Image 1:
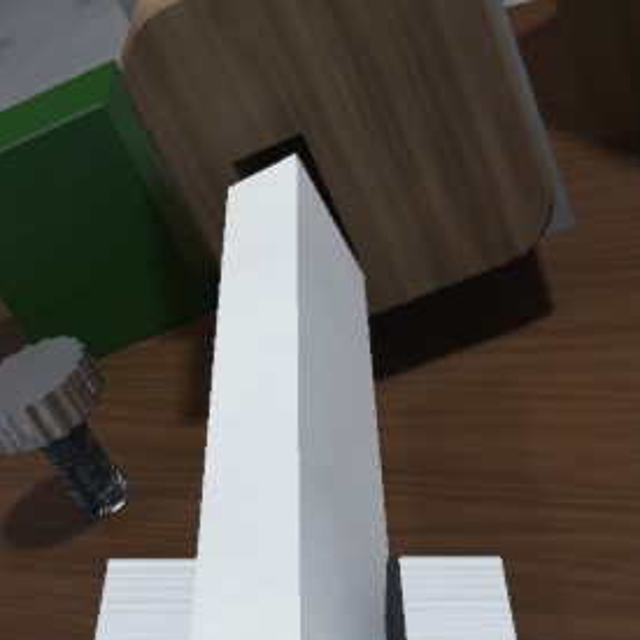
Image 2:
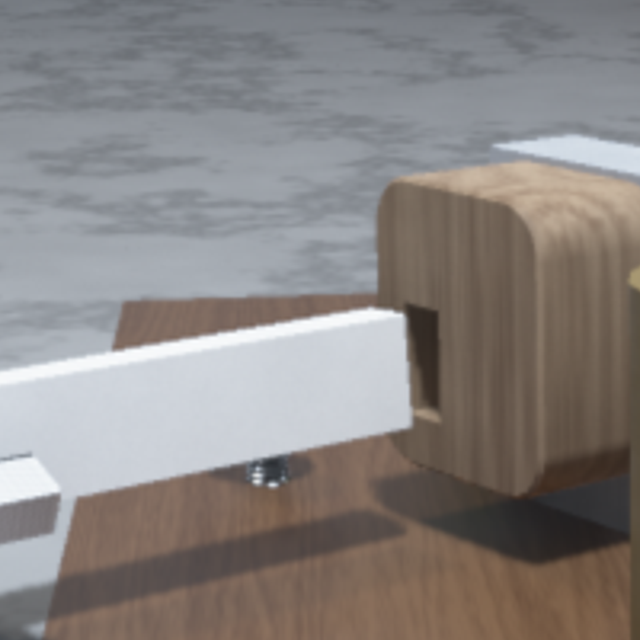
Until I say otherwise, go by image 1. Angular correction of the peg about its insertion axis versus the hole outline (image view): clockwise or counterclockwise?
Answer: clockwise
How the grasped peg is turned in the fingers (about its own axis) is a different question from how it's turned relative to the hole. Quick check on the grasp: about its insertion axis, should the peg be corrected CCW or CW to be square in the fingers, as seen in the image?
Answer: CW
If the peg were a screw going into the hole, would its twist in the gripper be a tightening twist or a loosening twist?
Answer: It would be a loosening twist of 28 degrees.
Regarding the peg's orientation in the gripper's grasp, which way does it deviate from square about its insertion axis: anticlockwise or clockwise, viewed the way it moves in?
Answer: Anticlockwise
